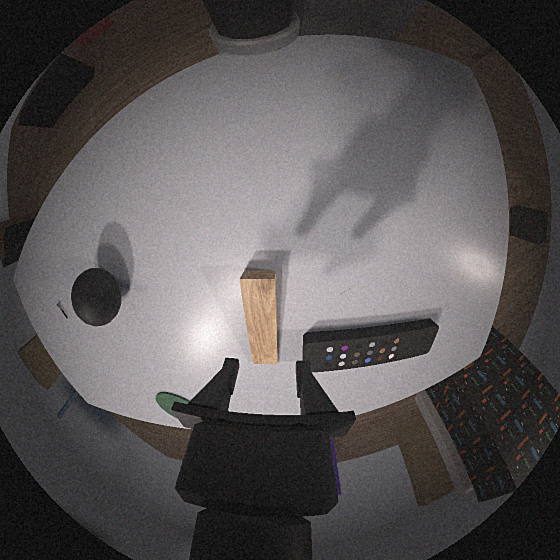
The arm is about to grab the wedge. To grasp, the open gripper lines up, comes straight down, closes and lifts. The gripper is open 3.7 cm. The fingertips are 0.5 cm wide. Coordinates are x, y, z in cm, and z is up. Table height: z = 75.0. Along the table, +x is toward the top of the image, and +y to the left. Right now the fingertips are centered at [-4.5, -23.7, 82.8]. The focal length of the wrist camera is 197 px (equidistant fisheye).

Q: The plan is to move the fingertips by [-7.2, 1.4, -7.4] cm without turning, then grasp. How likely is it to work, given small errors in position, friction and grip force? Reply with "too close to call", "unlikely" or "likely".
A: too close to call

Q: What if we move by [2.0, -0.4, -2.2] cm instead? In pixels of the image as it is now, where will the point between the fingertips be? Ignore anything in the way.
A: [273, 320]

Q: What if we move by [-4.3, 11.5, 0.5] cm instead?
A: [145, 384]

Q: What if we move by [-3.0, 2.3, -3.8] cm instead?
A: [245, 355]

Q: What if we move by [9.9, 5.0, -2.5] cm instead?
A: [187, 204]
